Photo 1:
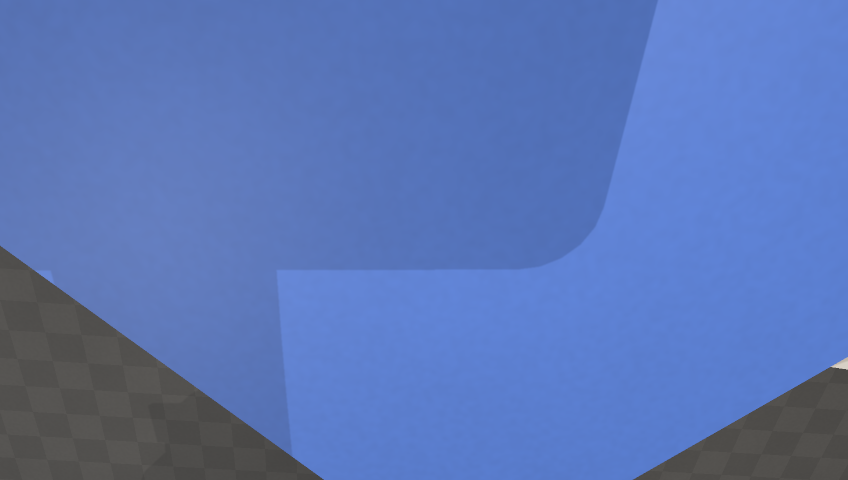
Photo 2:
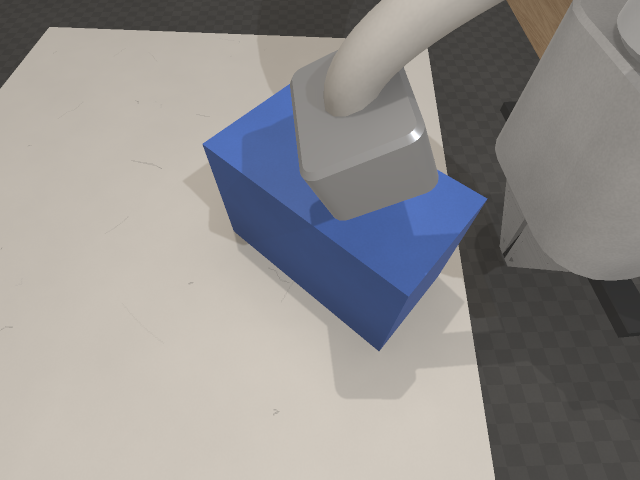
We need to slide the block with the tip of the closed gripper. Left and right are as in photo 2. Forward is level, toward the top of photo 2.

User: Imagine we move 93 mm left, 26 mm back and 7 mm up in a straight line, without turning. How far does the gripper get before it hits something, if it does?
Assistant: About 18 mm
